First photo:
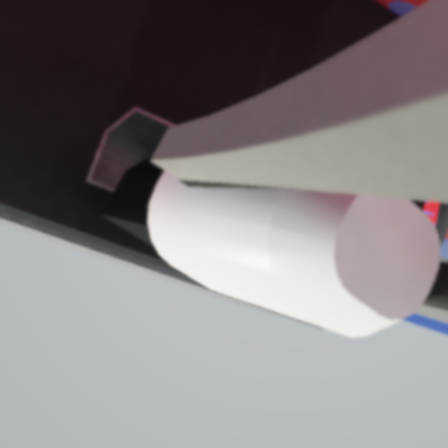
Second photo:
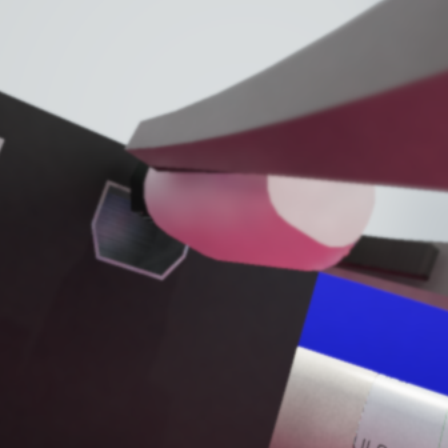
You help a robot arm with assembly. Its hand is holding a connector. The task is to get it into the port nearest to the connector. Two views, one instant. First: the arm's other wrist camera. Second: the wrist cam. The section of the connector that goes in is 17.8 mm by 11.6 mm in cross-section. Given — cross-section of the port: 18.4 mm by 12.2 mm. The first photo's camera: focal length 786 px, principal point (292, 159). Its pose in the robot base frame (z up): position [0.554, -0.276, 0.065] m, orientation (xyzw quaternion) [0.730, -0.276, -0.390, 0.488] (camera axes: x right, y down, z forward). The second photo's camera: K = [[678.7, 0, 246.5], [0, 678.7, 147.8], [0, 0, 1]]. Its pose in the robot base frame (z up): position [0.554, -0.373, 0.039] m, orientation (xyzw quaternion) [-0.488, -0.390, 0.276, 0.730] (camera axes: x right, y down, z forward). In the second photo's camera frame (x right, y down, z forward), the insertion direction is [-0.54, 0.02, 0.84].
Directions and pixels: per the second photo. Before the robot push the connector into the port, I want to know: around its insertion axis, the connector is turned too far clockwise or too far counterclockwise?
Too far clockwise
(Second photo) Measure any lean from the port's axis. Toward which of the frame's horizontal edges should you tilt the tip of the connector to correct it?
Toward the top edge
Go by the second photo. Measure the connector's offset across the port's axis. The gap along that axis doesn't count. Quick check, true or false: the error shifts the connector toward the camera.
False
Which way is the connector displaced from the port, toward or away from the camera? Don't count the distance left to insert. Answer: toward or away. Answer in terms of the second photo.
away
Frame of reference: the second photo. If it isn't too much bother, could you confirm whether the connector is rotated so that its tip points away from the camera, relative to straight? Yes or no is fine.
Yes
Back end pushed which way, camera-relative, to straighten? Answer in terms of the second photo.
Away from the camera.
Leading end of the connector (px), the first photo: (168, 208)
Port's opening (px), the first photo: (158, 163)
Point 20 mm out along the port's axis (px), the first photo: (218, 161)
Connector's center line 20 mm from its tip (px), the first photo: (247, 224)
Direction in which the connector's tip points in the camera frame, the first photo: [-0.61, -0.05, 0.79]
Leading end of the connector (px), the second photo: (176, 198)
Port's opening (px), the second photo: (142, 233)
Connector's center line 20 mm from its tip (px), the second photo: (227, 194)
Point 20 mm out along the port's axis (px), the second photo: (195, 244)
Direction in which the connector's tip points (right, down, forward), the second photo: [-0.47, 0.09, 0.88]
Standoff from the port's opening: 8.9 mm
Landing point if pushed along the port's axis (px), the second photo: (154, 196)
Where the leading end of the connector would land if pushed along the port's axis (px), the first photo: (145, 206)
